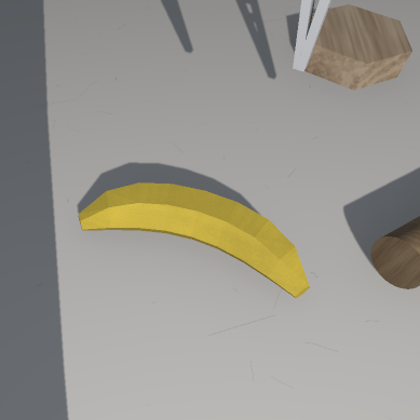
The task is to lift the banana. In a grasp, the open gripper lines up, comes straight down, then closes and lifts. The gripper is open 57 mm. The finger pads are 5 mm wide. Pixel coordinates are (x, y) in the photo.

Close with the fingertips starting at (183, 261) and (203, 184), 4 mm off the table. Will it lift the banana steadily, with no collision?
Yes.
